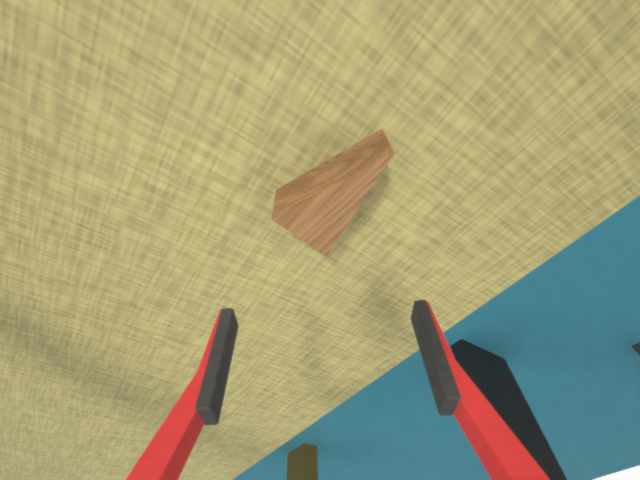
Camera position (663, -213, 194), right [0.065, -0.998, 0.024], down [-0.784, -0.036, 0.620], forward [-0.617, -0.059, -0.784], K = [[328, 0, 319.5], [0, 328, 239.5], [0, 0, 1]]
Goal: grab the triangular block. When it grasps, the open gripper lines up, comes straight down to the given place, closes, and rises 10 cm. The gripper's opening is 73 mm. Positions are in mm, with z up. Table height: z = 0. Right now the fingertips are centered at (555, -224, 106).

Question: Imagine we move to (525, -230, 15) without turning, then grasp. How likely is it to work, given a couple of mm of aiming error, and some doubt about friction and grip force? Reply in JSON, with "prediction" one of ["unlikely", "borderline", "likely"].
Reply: {"prediction": "borderline"}

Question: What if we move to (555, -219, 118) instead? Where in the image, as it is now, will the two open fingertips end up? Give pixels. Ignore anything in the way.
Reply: (218, 343) and (408, 335)

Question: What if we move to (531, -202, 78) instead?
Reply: (208, 302) and (348, 296)

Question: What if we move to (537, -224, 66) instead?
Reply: (252, 280) and (386, 274)

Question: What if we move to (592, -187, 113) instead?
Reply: (106, 259) and (334, 249)

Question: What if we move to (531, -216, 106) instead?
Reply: (223, 349) and (382, 343)

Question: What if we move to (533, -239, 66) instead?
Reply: (280, 285) and (411, 279)

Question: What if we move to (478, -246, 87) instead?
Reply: (290, 373) and (410, 368)
